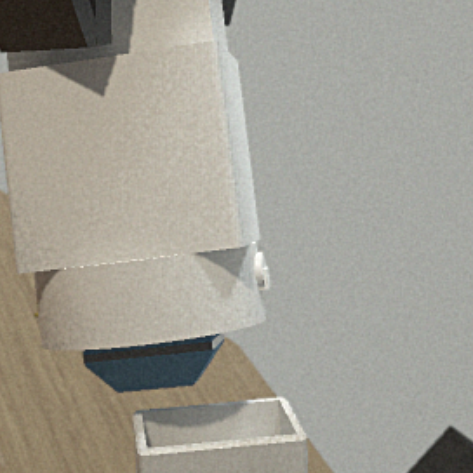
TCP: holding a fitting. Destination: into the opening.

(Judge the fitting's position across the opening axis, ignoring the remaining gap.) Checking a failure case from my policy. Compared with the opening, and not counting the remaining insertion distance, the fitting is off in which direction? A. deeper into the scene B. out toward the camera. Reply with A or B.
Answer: A
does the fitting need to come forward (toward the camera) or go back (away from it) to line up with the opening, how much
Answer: forward, 6.7 mm
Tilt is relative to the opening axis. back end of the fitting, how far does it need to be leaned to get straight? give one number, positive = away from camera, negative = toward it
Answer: -11°
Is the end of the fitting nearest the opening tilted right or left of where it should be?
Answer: right
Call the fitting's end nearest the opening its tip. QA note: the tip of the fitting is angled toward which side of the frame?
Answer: Right
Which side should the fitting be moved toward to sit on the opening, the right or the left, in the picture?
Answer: right
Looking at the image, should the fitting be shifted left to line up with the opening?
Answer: No
